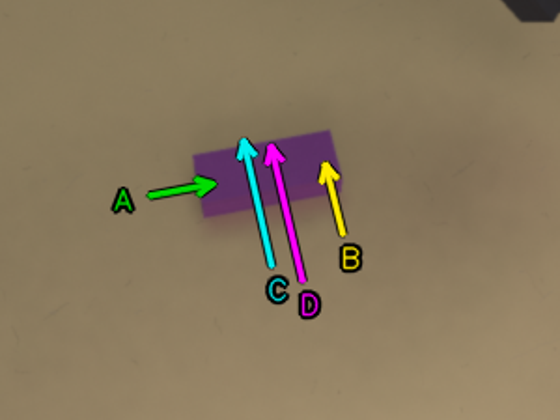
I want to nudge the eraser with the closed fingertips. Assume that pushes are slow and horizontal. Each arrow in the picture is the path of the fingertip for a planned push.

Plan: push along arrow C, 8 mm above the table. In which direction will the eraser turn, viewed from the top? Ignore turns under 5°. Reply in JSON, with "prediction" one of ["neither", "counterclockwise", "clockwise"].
{"prediction": "clockwise"}
